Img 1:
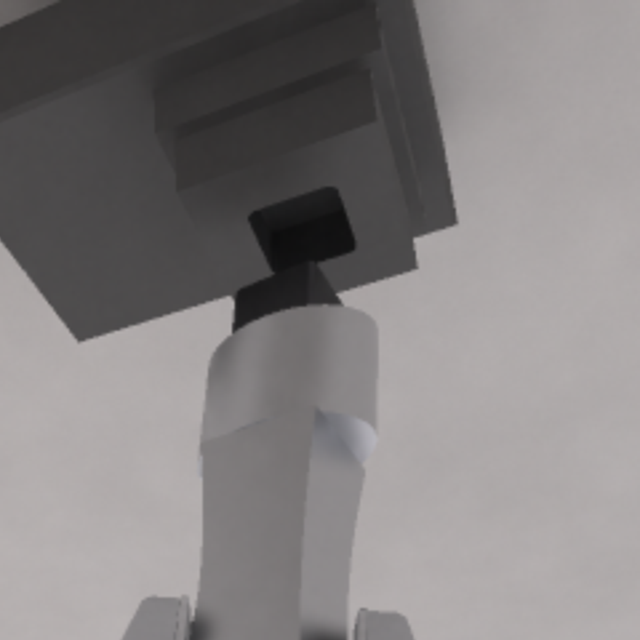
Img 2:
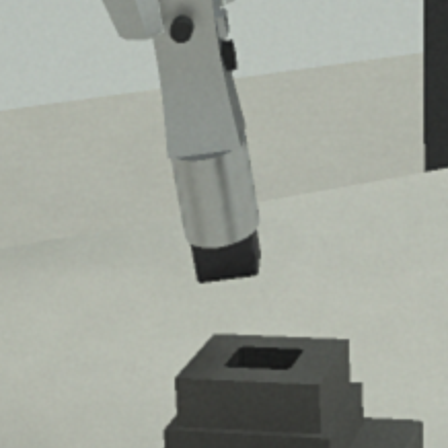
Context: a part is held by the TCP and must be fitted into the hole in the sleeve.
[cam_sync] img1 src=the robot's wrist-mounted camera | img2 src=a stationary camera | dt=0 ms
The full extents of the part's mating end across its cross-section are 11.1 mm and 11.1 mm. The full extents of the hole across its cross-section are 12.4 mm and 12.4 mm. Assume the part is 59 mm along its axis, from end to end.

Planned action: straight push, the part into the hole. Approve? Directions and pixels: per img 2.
No. Swing the part's back end 7° to the right and 4° further from the camera, pivoting on its tip. Twist it 11° clockwise, as seen from its back end. Shift the part 6 mm to the right and 1 mm nearer to the camera. Then guide it straight in.
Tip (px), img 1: (294, 303)
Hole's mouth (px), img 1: (303, 232)
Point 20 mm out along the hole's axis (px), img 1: (314, 350)
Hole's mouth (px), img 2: (264, 357)
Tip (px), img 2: (229, 269)
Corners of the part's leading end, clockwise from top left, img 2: (203, 263), (260, 255), (257, 276), (198, 283)
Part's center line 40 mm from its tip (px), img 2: (191, 49)
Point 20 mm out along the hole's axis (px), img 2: (260, 251)
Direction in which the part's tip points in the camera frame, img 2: [0.14, 0.90, 0.42]
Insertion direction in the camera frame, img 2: [0.03, 0.93, 0.35]
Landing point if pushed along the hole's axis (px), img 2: (233, 358)
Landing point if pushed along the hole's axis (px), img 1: (285, 204)
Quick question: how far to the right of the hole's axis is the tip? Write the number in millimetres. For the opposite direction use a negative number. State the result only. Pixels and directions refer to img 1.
-2
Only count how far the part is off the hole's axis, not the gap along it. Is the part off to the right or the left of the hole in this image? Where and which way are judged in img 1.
The left
